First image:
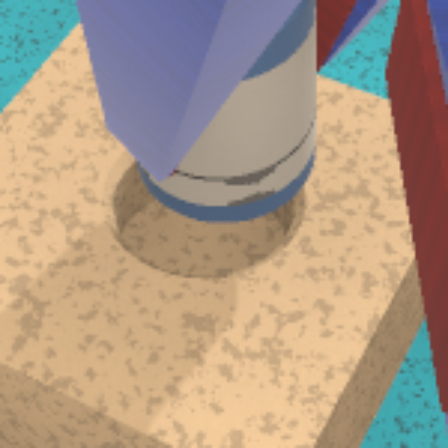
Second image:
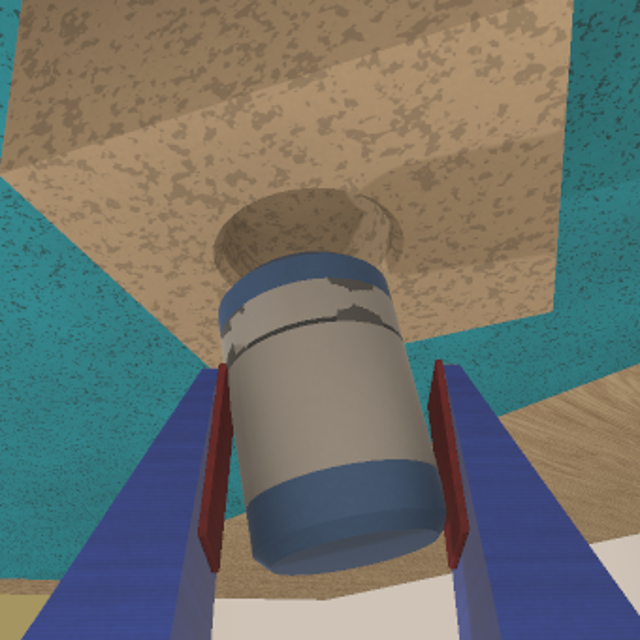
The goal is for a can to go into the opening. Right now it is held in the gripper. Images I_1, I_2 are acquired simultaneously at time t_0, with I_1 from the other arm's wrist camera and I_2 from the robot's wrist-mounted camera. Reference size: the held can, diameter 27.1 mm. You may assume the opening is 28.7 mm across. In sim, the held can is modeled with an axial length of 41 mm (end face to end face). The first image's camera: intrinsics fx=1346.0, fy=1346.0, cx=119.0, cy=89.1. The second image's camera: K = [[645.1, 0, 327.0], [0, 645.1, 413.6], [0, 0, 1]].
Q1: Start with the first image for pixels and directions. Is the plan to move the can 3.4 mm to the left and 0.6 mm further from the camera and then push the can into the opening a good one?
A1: Not yet. Swing the can's rear end 3 degrees to the right and 4 degrees further from the camera, pivoting on its leading end. Then make that move, and guide it straight in.
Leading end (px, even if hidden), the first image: (225, 156)
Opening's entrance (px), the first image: (203, 196)
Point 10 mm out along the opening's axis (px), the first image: (203, 154)
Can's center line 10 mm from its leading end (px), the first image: (222, 115)
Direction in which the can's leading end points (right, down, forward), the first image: [0.11, 0.64, 0.76]
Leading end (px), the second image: (302, 297)
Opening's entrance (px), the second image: (309, 254)
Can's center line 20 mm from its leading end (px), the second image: (325, 411)
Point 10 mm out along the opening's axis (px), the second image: (314, 305)
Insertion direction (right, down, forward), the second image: [-0.09, -0.92, 0.38]
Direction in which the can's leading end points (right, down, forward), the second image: [-0.19, -0.90, 0.38]
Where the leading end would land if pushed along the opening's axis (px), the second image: (297, 245)
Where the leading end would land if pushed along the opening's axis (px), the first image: (225, 199)
